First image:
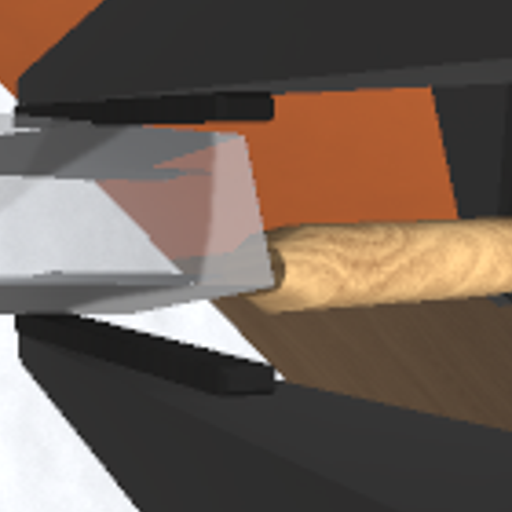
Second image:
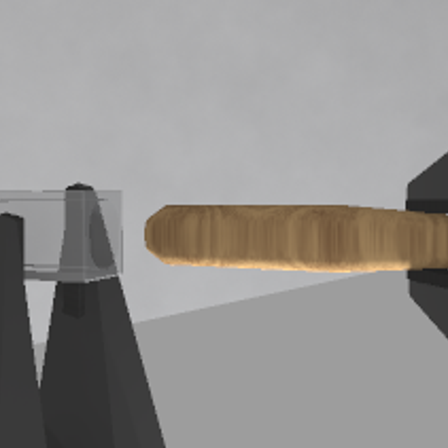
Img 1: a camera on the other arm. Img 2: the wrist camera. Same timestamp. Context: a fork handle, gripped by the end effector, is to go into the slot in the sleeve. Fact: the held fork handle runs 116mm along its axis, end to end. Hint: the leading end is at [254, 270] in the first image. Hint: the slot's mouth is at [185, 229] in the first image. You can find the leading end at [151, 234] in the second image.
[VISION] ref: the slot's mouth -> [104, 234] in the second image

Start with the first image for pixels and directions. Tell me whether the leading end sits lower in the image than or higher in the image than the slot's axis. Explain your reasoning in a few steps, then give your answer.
Leading end at [254, 270], slot at [185, 229]
Gap along the axis ≈ 8.6 mm
Pushed straight in, it lands at [193, 268]
Its miss has a component of 39.0 px down in the image
Scale that way ≈ 10.14 px/mm
Offset = 39.0 / 10.14 = 3.8 mm
Answer: Lower
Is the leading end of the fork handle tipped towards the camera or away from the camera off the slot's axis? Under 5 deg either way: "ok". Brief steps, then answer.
Leading end at [254, 270]
30 mm back along its center line: [439, 259]
If it were straight, that would be at [441, 273]
The difference has a component of 1.7 px away from the camera
At about 8.97 px/mm, that's 1.7 / 8.97 = 0.2 mm
Its tail end leans asin(0.2 / 30) = 0° that way
Answer: ok
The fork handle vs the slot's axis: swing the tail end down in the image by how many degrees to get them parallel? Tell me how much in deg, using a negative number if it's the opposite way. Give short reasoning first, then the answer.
Leading end at [254, 270]
30 mm back along its center line: [439, 259]
If it were straight, that would be at [441, 273]
The difference has a component of 13.7 px up in the image
At about 8.95 px/mm, that's 13.7 / 8.95 = 1.5 mm
Its tail end leans asin(1.5 / 30) = 3° that way, so its leading end points down in the image
Answer: 3
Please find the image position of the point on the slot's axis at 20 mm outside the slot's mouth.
[321, 234]
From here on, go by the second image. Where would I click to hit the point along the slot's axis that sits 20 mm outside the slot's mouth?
[193, 235]
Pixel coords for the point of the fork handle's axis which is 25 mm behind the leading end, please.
[265, 236]
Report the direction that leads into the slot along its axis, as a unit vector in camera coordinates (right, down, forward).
[-0.91, 0.02, 0.42]
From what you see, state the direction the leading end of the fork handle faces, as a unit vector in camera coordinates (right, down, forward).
[-0.89, 0.01, 0.46]
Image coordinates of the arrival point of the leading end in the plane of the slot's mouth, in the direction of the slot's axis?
[115, 233]
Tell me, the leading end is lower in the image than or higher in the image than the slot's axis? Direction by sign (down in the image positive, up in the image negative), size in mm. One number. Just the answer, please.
-0.1
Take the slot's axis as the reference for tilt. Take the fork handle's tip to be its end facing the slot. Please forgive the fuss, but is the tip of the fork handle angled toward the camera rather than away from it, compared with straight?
No
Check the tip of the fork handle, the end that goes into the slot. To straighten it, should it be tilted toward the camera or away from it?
Toward the camera
